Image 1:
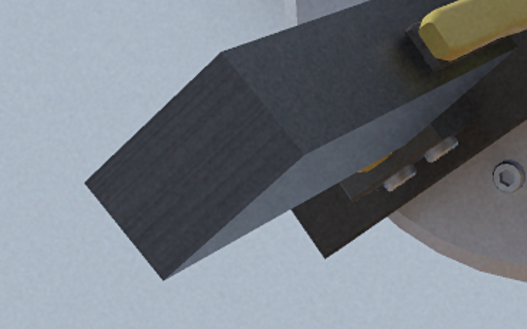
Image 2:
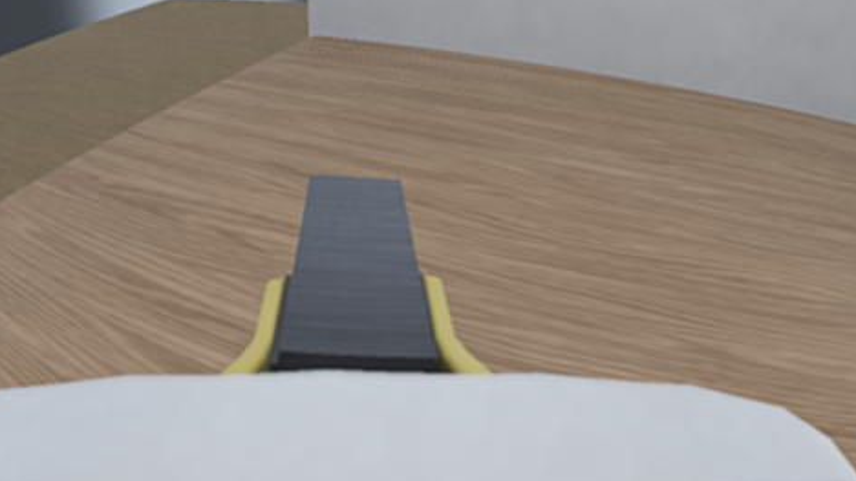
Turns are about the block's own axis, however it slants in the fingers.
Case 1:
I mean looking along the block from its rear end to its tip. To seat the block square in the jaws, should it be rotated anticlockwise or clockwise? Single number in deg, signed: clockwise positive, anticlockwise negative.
-5
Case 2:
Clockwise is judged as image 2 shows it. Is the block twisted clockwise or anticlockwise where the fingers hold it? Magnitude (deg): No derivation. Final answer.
clockwise, 5°
